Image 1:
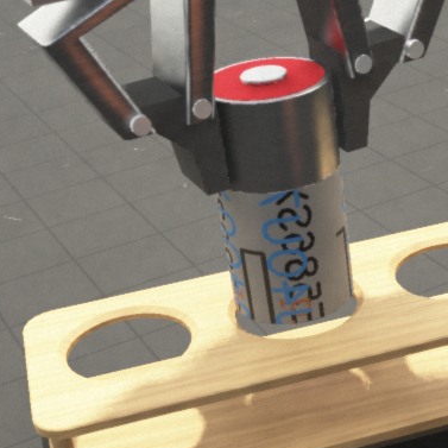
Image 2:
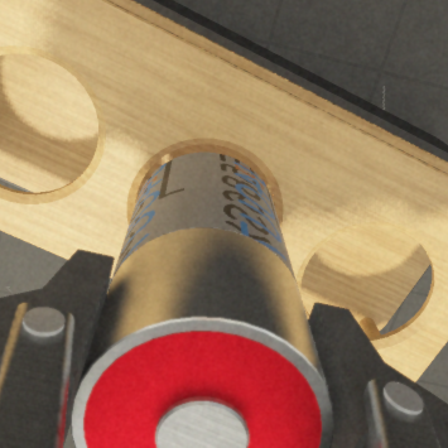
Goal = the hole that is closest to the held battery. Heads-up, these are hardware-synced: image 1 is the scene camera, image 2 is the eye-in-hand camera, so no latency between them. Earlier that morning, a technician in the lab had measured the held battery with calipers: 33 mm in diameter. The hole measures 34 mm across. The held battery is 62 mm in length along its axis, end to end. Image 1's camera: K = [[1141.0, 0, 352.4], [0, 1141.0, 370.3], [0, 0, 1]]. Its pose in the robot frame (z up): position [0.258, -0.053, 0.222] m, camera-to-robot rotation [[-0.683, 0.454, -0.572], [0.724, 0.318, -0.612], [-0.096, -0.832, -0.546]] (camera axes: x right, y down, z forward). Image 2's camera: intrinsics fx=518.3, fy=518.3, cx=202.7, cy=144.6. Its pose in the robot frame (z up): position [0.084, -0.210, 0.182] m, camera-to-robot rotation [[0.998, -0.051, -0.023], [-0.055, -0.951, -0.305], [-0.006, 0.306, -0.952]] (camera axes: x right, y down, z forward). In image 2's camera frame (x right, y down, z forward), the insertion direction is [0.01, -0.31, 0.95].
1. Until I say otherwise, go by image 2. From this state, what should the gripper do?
It's lined up and straight, so push it straight in.

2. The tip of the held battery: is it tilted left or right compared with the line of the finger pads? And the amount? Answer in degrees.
0°
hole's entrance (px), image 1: [295, 302]
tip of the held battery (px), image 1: [294, 294]
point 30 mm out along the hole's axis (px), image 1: [281, 202]
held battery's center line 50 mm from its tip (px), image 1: [270, 120]
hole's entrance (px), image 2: [204, 212]
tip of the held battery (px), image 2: [204, 217]
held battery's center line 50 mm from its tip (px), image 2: [203, 368]
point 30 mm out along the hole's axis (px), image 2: [204, 282]
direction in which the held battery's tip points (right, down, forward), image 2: [0.01, -0.30, 0.95]
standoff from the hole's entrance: 2.5 mm
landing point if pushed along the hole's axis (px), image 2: [204, 212]
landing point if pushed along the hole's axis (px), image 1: [295, 302]
